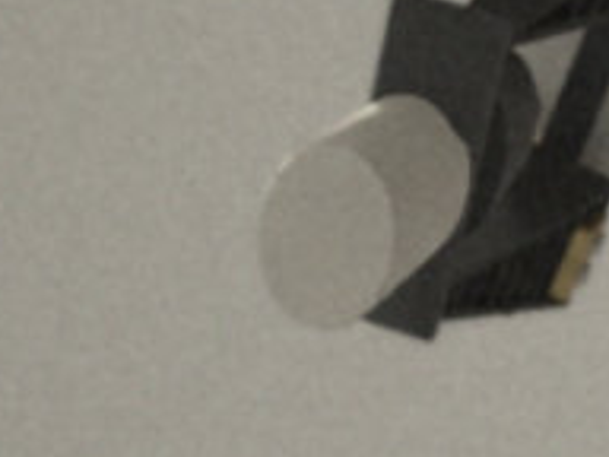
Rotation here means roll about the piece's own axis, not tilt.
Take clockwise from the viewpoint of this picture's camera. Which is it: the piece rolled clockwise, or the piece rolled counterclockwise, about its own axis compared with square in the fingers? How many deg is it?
counterclockwise, 7°
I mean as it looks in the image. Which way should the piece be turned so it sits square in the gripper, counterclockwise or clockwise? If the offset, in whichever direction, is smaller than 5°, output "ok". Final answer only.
clockwise
